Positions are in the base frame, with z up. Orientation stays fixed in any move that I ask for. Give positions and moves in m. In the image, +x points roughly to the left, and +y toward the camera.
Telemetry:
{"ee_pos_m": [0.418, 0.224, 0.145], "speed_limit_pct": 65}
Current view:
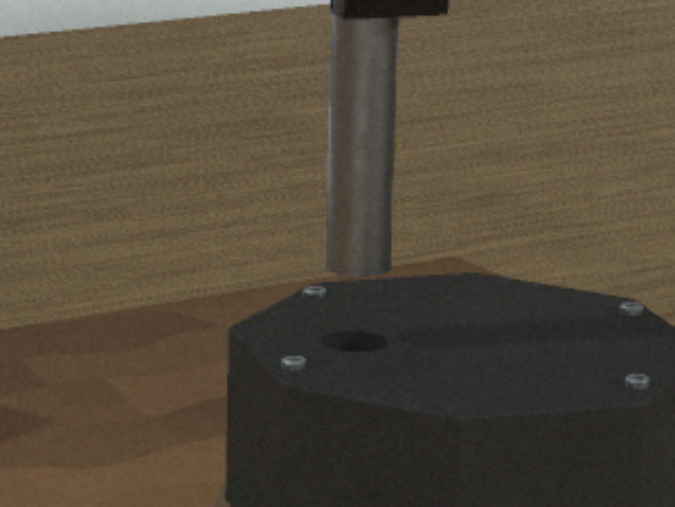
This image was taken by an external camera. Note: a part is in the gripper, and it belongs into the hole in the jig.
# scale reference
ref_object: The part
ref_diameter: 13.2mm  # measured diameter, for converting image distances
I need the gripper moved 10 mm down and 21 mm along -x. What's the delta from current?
[-0.021, 0.000, -0.010]
